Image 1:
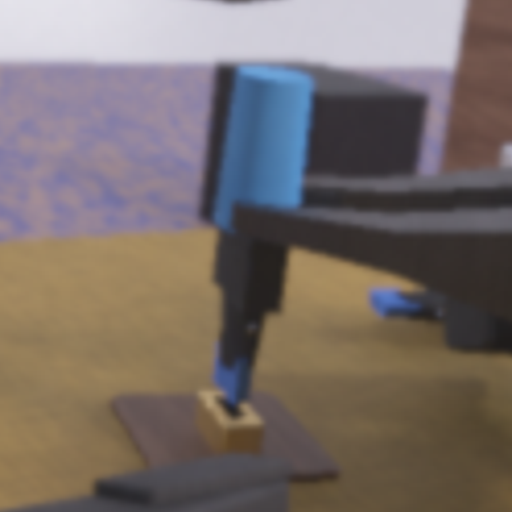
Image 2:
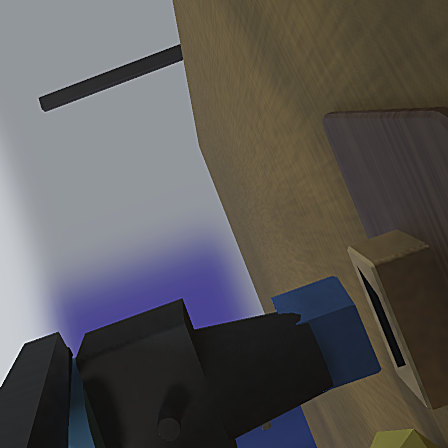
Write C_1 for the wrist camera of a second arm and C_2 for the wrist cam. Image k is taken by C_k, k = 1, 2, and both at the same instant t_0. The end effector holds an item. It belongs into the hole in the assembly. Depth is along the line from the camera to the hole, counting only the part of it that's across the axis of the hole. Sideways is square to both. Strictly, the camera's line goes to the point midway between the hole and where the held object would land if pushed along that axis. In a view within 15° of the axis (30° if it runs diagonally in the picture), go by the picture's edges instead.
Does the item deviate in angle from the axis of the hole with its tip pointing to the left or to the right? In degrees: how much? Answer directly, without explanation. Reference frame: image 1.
Left, 1°
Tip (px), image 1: (232, 393)
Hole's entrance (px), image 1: (231, 407)
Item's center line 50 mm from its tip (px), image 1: (264, 154)
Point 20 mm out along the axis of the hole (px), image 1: (242, 314)
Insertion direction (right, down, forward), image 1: [-0.11, 0.96, 0.25]
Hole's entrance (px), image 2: (384, 322)
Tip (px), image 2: (362, 330)
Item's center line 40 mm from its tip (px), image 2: (76, 430)
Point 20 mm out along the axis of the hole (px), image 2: (238, 372)
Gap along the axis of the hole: 3 mm
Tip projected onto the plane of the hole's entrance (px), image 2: (384, 322)
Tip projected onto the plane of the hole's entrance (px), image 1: (231, 407)
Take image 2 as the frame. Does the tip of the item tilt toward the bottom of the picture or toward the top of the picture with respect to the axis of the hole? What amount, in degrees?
Up, 1°
